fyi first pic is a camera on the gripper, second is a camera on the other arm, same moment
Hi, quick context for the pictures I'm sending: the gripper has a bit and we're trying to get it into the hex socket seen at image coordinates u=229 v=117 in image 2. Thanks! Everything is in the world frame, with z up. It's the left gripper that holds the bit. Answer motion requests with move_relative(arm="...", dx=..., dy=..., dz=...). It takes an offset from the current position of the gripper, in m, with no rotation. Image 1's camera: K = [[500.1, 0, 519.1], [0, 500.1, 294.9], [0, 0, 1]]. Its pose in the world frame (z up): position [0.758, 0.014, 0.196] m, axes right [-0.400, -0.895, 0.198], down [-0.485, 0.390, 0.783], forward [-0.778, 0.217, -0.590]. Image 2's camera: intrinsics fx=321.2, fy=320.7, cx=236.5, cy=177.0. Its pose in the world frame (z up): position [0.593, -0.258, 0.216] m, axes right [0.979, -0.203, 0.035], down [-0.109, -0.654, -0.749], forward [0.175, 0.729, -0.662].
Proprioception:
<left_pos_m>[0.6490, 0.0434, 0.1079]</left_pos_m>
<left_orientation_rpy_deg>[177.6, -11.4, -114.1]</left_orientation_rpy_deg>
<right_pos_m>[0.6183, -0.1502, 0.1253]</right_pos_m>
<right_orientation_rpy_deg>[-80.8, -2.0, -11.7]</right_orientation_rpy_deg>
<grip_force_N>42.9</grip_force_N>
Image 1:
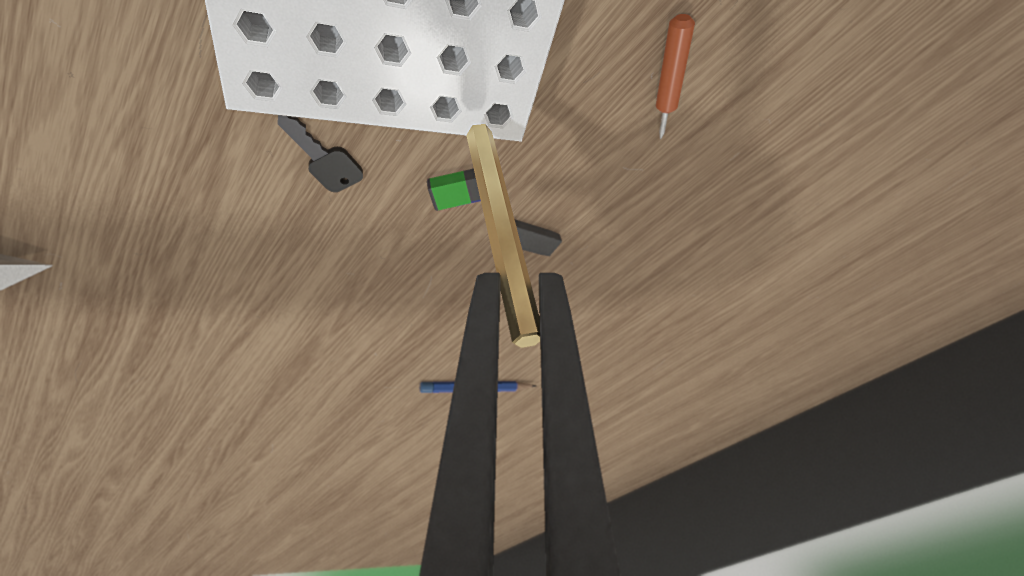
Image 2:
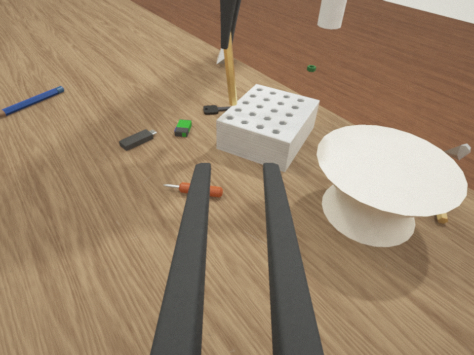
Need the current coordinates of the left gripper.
[0.6490, 0.0434, 0.1079]

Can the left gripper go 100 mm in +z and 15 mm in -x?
move_relative(arm="left", dx=-0.0150, dy=0.0000, dz=0.1000)
